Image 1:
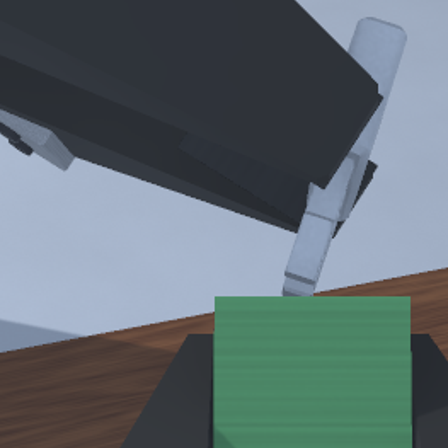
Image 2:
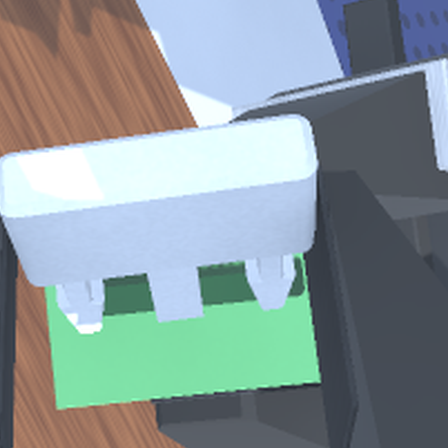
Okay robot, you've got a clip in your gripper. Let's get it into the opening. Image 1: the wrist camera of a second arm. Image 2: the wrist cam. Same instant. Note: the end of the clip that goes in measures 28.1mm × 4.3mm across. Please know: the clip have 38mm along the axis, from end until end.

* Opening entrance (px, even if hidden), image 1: [311, 317]
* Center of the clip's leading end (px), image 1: [295, 297]
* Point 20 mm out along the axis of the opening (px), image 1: [310, 182]
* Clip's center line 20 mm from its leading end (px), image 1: [336, 175]
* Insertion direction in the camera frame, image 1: [0.00, 1.00, -0.08]
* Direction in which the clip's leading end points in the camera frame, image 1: [-0.32, 0.94, -0.16]
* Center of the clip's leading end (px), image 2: [179, 304]
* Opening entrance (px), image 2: [188, 287]
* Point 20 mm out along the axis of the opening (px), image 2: [198, 272]
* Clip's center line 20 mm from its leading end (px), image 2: [166, 236]
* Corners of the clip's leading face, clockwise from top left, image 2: [76, 301], [279, 275], [284, 307], [78, 333]
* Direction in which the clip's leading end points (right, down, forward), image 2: [0.13, 0.43, 0.90]
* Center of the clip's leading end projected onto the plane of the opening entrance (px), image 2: [177, 306]
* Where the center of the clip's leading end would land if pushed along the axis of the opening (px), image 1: [295, 319]

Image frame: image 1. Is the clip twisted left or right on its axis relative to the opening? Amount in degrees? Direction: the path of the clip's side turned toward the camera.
0 degrees

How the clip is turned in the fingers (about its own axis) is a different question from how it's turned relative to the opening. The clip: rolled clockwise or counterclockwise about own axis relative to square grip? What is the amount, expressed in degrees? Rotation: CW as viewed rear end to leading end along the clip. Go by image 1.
Counterclockwise, 4 degrees

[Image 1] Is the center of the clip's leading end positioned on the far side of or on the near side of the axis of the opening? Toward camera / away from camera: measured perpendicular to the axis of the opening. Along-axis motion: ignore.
Far side

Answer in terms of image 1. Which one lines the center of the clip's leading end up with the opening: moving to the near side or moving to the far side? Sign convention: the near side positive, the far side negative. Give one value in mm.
1.5

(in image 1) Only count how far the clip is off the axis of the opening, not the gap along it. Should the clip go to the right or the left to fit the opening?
It should go to the right.

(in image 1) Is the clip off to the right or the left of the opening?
It's off to the left.

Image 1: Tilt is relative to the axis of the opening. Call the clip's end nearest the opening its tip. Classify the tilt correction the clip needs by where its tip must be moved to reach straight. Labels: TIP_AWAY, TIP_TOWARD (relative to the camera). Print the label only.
TIP_AWAY

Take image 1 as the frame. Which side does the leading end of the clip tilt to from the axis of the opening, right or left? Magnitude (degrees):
Left, 18 degrees

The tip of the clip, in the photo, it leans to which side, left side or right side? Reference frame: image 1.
left
